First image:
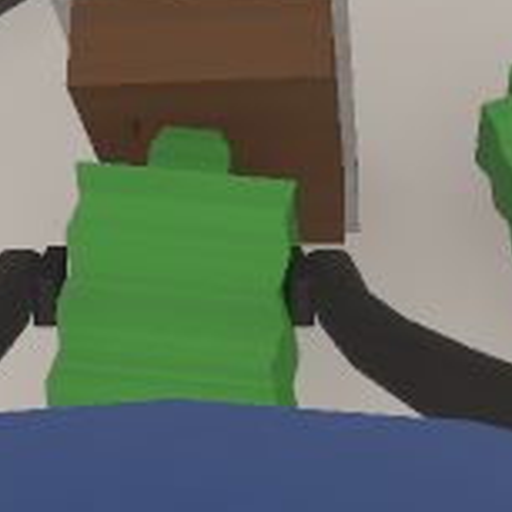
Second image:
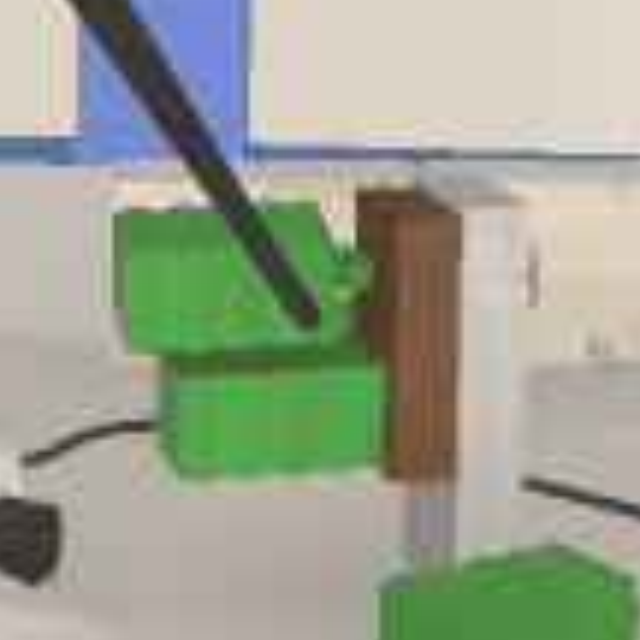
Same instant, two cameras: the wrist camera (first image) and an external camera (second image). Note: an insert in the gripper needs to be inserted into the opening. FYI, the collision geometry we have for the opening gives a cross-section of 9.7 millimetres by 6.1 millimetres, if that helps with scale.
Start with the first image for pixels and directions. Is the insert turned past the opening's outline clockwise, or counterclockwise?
clockwise
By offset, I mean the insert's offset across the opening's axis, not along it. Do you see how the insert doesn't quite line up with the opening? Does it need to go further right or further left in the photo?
It needs to go further left.
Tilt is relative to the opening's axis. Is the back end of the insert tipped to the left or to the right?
left
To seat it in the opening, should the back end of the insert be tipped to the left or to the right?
right
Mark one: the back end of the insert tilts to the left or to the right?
left
